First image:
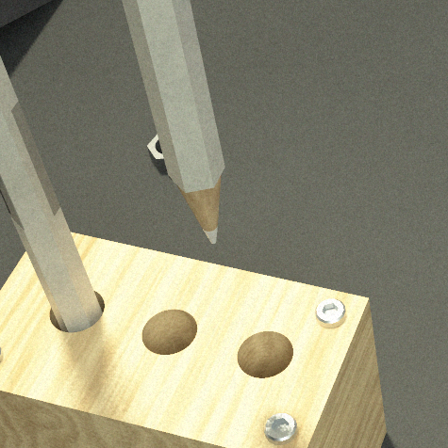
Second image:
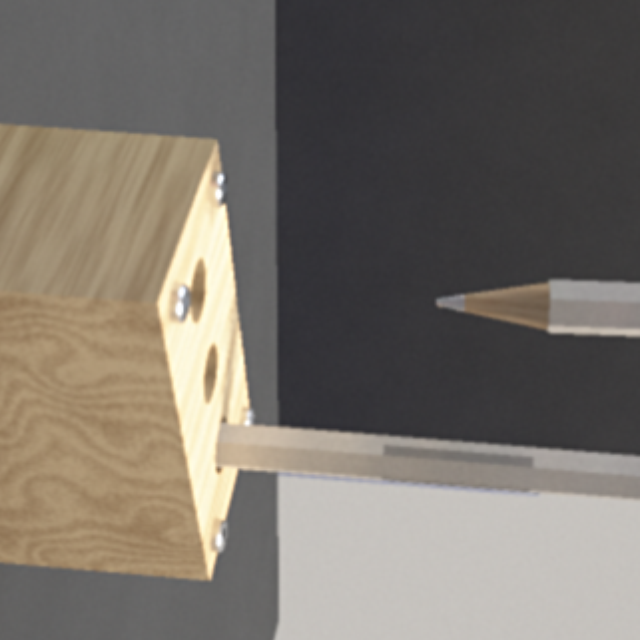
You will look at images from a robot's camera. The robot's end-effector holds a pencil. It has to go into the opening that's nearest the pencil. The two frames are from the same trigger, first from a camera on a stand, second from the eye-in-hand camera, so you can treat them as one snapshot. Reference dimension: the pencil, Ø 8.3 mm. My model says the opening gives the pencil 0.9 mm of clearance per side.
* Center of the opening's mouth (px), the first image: (265, 354)
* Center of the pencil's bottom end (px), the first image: (213, 241)
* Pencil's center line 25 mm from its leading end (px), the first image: (188, 136)
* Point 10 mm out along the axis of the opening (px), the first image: (257, 322)
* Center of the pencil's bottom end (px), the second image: (436, 302)
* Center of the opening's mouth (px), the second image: (198, 290)
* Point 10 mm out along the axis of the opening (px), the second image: (264, 295)
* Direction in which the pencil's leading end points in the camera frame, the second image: [-1.00, -0.04, 0.05]
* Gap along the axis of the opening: 35.9 mm
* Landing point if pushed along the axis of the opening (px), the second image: (205, 284)
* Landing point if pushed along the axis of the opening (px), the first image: (247, 367)
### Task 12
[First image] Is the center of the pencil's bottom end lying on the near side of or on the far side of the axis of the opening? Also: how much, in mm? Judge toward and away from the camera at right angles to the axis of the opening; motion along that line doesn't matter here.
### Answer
1.8 mm to the near side
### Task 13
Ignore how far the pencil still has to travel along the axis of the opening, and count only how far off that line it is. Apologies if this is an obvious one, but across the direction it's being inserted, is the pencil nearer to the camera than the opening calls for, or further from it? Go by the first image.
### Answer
nearer
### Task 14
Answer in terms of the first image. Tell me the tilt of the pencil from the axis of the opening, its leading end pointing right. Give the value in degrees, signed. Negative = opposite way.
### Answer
-1
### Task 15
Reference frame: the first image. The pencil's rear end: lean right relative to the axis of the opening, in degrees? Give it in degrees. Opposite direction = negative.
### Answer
1
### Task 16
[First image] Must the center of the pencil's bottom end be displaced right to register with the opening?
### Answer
Yes
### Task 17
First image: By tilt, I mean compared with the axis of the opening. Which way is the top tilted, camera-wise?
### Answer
Toward the camera.
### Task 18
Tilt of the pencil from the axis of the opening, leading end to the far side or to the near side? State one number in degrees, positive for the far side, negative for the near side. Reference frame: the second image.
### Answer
1
